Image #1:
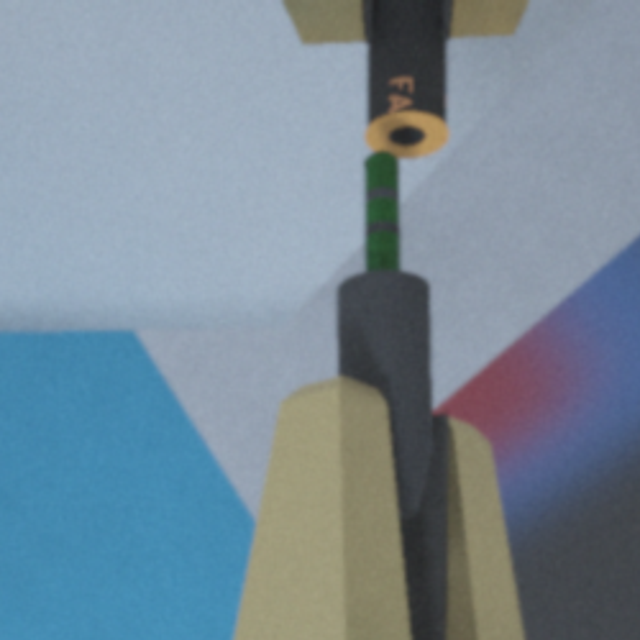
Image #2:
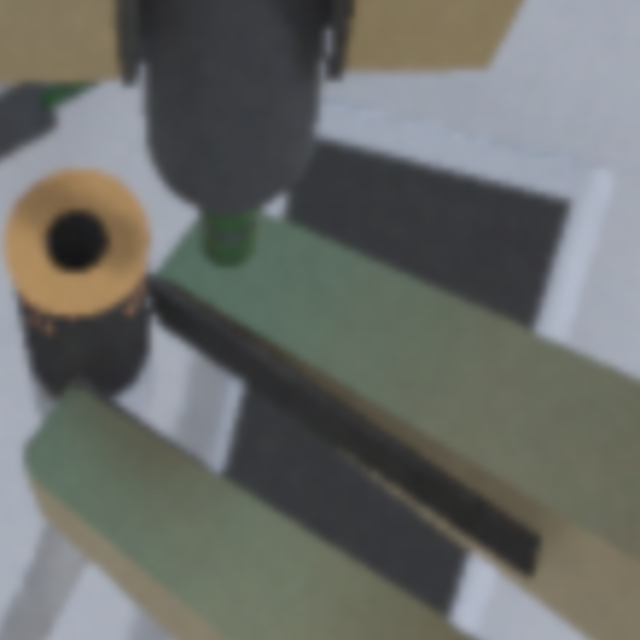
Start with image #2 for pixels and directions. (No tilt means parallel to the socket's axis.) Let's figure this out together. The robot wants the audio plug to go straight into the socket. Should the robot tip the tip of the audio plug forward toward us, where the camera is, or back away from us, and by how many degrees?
Forward toward us, 2 degrees.

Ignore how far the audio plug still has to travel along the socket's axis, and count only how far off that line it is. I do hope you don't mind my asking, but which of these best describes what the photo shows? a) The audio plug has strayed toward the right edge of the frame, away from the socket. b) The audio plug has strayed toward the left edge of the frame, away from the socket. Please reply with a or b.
a

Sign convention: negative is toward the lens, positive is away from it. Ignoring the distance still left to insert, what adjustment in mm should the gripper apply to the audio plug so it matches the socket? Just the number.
4.7
